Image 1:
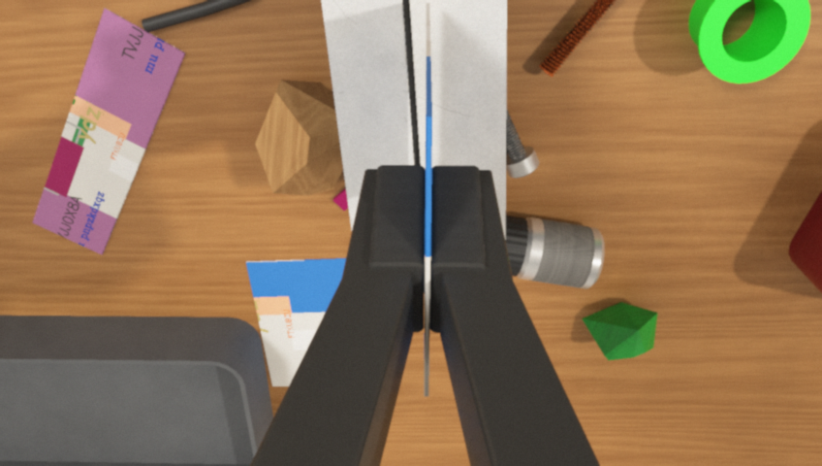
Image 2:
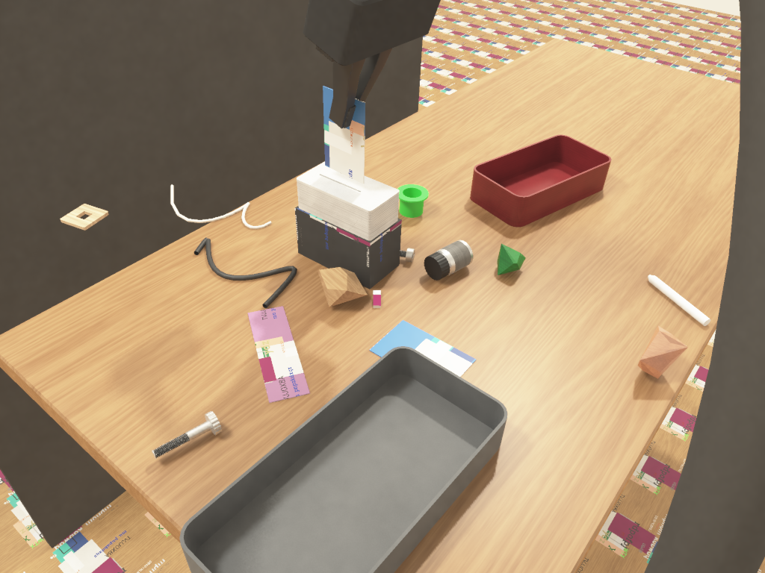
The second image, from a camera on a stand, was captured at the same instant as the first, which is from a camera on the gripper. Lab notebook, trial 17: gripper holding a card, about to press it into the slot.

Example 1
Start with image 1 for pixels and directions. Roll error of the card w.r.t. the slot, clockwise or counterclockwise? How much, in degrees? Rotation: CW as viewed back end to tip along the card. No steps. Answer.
clockwise, 4 deg
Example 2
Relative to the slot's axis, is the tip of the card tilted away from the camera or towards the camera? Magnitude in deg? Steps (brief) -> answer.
If it were straight, the card would be seen about 18° from end-on
It's seen about 19° from end-on
Its back end leans 19 - 18 = 1° away from the camera, so its tip points towards the camera
Final answer: towards, 1 deg
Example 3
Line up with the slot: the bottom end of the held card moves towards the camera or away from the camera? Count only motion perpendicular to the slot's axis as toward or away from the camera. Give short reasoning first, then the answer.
Image 1: tip at (427, 104), slot at (411, 88)
Image 2: tip at (344, 174), slot at (339, 182)
Let g be the gap along the axis, d the offset away from image 1's camera, and s the offset to the right in image 1
s ≈ 4.5 mm
In image 1 it looks 4.0 mm out along the axis: 0.29 g + 0.96 d - 0.04 s = 4.0
In image 2 it looks 8.0 mm out along the axis: 0.86 g - 0.37 d + 0.35 s = 8.0
Solving: g = 8.3 mm, d = 1.9 mm
Final answer: towards
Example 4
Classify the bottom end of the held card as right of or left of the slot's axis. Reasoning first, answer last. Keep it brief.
Tip at (427, 104), slot at (411, 88)
Gap along the axis ≈ 8.3 mm
Pushed straight in, it lands at (427, 95)
Its miss has a component of 15.7 px right
Scale that way ≈ 3.44 px/mm
Offset = 15.7 / 3.44 = 4.6 mm
Final answer: right
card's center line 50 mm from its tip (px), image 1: (427, 181)
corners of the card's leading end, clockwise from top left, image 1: (426, 8), (429, 8), (427, 186), (424, 186)
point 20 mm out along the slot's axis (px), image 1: (410, 110)
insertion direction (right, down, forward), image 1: [0.03, -0.50, 0.87]
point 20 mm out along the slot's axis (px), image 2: (339, 165)
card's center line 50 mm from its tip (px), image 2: (343, 129)
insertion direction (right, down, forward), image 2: [-0.02, 0.77, 0.64]
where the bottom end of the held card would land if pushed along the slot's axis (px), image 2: (344, 181)
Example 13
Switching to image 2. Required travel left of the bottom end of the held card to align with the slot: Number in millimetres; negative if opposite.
4.6
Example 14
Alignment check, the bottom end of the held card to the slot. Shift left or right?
left
